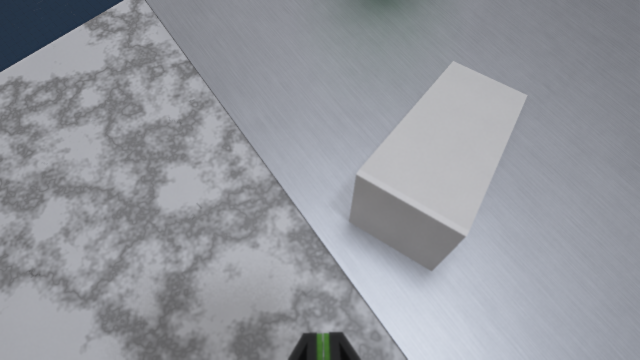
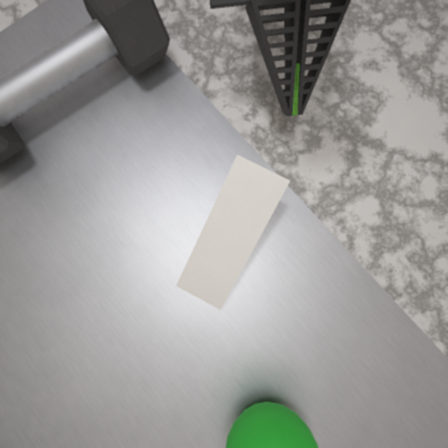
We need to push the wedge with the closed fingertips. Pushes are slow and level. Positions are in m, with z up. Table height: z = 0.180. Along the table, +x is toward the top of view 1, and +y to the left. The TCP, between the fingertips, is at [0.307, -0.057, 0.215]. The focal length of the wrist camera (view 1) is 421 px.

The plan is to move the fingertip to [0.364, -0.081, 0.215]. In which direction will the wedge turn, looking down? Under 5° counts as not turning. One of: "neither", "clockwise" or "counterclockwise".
clockwise

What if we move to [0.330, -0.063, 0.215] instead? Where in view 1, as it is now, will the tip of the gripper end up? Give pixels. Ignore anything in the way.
[342, 263]
